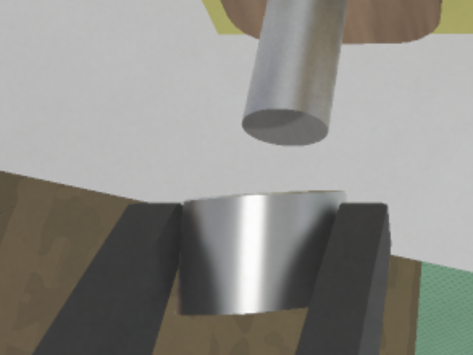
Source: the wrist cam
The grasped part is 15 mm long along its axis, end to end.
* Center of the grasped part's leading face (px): (266, 195)
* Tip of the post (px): (285, 128)
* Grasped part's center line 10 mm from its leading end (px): (263, 268)
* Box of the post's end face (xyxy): [241, 108, 328, 146]
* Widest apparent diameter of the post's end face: 87 px
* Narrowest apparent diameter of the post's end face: 37 px
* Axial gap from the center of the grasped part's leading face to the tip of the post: 13 mm
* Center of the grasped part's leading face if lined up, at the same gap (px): (271, 207)
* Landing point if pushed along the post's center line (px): (281, 115)
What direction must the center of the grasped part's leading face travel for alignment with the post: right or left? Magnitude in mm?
Right, 1 mm
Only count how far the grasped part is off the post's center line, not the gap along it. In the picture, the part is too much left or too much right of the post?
Too much left
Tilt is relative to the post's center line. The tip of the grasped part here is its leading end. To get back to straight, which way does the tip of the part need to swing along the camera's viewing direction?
Away from the camera
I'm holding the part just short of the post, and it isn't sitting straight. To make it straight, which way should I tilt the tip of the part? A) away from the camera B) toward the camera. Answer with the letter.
A
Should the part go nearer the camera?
No
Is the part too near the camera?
Yes
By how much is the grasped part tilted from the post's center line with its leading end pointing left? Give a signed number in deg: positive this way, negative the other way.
+9
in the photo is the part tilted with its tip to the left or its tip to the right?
left
